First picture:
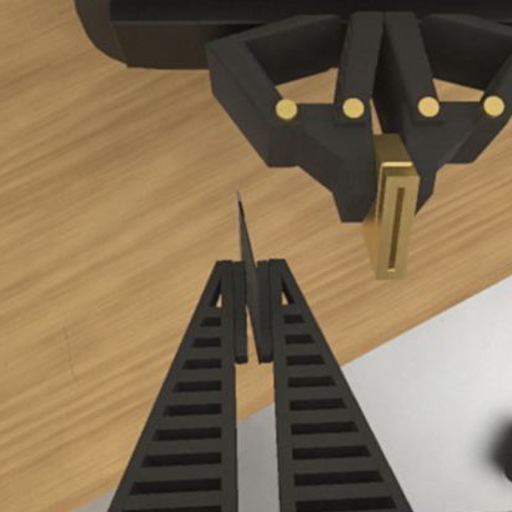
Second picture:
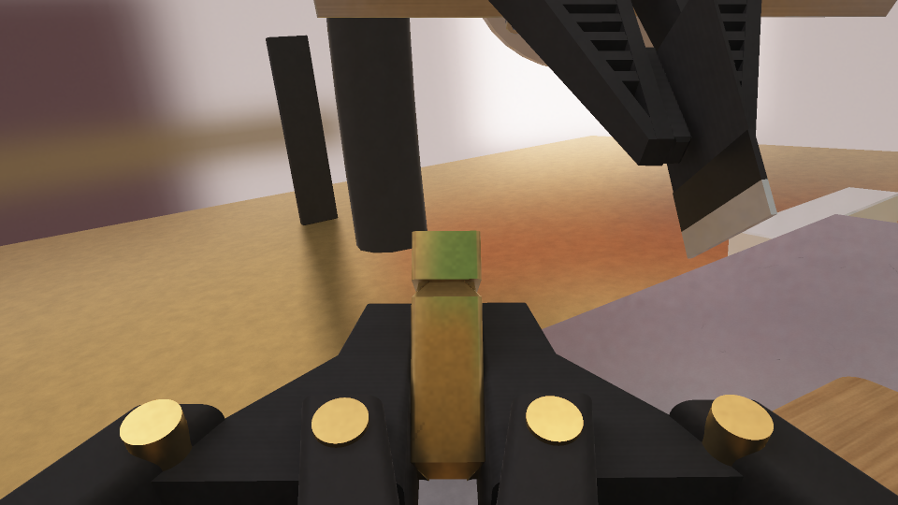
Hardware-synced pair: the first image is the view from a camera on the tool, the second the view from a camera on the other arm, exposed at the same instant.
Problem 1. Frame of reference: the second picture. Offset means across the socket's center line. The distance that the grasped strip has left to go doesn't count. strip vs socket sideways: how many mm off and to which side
34.1 mm, right
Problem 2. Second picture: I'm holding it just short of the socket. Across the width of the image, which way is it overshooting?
To the right.
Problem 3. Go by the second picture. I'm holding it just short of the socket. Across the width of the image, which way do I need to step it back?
To the left.
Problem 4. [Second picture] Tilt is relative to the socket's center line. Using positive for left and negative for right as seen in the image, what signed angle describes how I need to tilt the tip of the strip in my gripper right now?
6°
